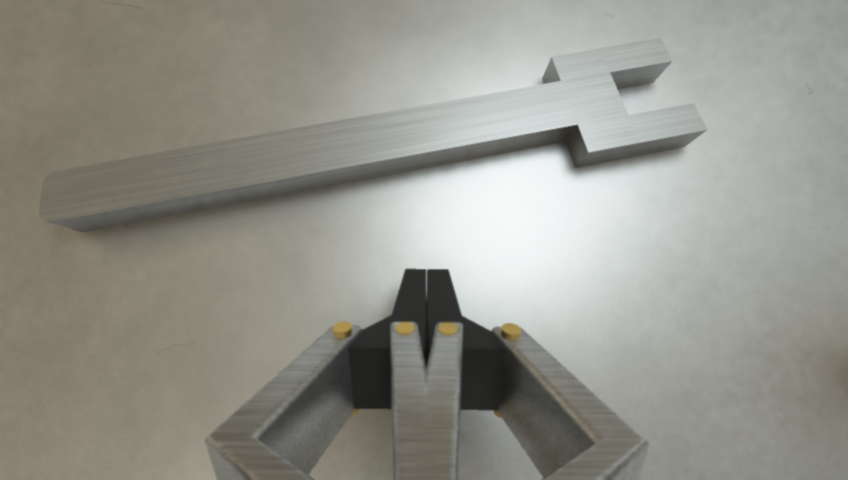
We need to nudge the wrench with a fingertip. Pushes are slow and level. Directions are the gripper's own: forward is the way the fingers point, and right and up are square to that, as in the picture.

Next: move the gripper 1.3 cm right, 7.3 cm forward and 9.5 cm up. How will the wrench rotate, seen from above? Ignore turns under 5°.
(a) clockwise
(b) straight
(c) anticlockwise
c

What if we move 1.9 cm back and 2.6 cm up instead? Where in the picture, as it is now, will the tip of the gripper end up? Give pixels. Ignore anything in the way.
[425, 244]
